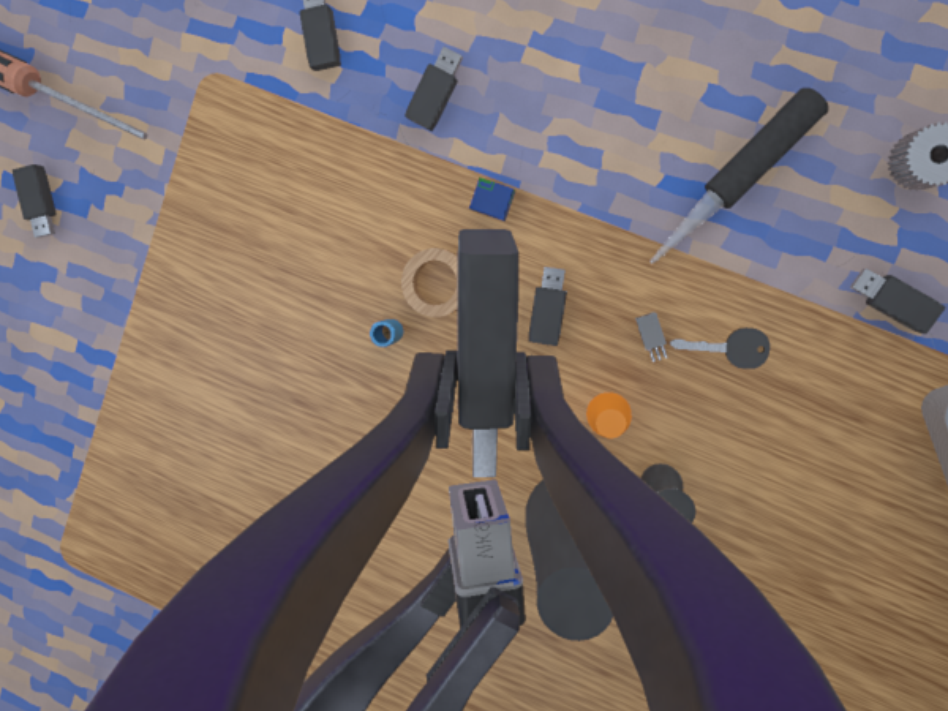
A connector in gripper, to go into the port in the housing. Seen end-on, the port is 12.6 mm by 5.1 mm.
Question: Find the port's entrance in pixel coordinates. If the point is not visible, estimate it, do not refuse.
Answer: (477, 503)

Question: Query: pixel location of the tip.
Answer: (482, 460)

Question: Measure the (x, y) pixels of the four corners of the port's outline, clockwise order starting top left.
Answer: (462, 490), (485, 487), (494, 516), (469, 520)

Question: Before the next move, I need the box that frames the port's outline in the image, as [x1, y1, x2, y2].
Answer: [462, 487, 494, 520]

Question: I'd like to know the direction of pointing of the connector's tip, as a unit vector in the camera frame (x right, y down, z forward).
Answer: [-0.01, 0.92, 0.40]

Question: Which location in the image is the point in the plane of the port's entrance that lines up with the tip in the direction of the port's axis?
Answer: (488, 517)

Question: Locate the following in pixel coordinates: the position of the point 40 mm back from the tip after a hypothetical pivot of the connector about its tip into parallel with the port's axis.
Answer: (463, 258)

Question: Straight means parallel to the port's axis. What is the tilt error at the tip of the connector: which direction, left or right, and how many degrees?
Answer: Left, 6°

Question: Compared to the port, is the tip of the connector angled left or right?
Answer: Left.

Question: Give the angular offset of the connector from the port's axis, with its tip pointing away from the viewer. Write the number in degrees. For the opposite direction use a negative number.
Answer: +7

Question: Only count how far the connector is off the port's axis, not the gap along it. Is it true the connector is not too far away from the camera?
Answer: Yes

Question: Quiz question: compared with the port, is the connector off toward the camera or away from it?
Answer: Toward it

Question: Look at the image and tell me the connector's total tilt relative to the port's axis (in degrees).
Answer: 9°
